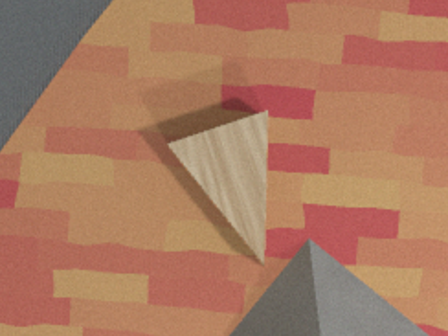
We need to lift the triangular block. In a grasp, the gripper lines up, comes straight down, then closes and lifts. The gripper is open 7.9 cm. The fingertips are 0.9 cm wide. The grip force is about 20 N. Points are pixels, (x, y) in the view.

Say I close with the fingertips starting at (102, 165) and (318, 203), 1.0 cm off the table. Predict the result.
It's held firmly, and lifts cleanly.
